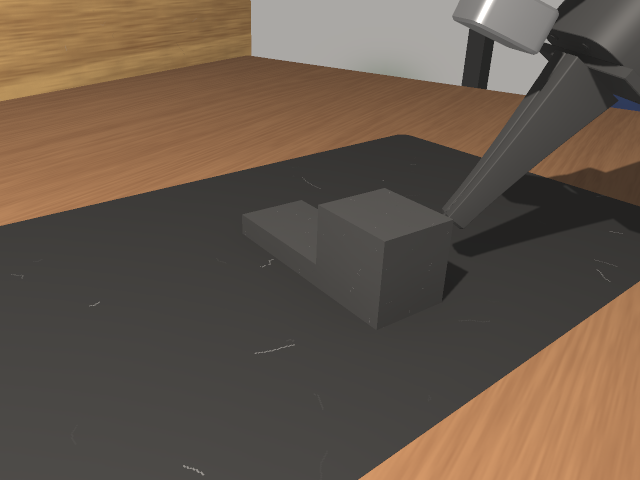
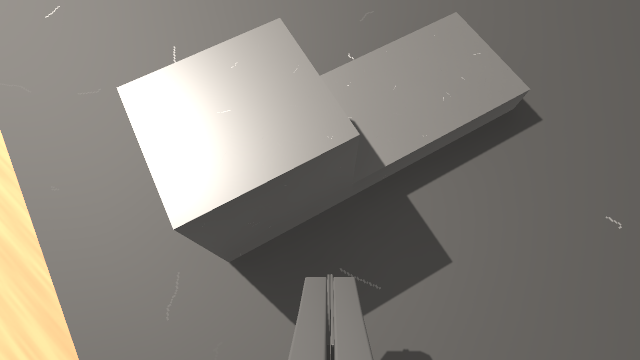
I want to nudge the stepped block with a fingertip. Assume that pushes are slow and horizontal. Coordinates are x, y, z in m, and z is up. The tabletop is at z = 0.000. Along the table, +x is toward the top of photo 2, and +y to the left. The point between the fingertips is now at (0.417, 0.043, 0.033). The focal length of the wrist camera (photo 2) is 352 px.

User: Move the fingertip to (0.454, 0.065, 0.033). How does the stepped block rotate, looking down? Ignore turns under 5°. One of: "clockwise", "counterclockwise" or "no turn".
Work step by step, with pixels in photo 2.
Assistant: The push goes from (330, 295) to (260, 173).
In photo 2, it goes mostly up.
The center of mass is at (305, 133). Projected to the push's height, it's at (303, 114).
The push's line passes left of the center of mass.
Pushing up, left of the center of mass, turns it clockwise.
Answer: clockwise
